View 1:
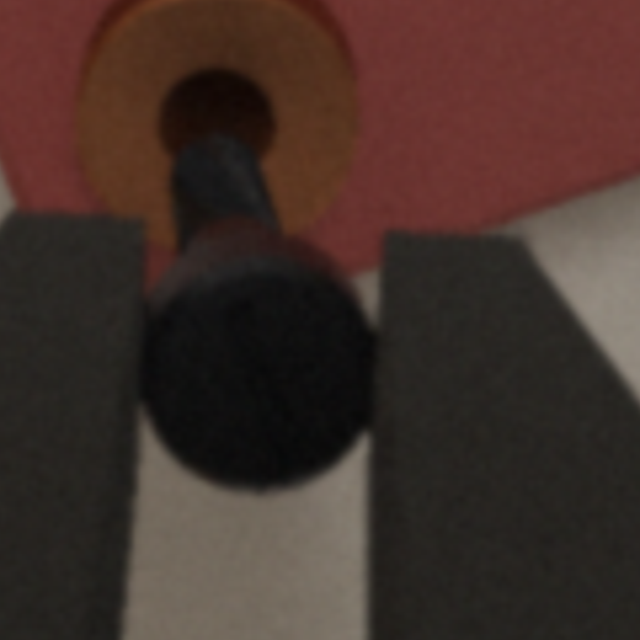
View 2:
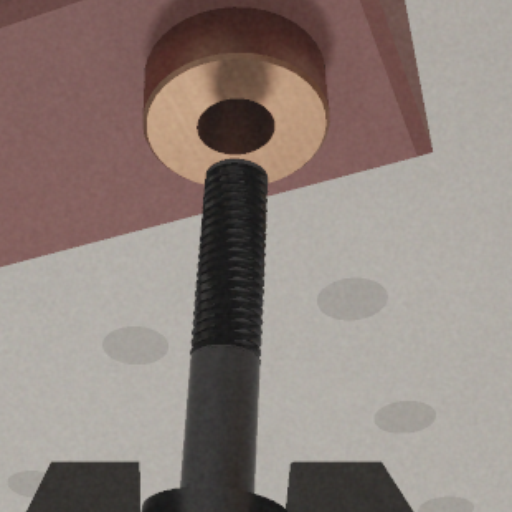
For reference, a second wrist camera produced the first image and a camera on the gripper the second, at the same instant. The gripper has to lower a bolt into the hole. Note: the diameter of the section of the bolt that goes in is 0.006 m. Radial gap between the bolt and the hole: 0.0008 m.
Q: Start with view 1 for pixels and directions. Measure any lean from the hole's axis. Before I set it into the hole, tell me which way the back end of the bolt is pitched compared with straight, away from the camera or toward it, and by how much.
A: Toward the camera by 7°

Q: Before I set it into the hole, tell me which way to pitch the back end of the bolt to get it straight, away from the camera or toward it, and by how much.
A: Away from the camera by 7°

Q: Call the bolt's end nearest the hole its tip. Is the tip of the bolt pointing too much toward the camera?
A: No

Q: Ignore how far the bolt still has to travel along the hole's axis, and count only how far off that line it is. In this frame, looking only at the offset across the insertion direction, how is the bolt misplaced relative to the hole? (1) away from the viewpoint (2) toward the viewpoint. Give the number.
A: 1

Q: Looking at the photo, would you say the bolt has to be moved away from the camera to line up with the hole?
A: No

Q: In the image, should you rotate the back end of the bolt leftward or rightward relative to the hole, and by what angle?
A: Leftward, 4°
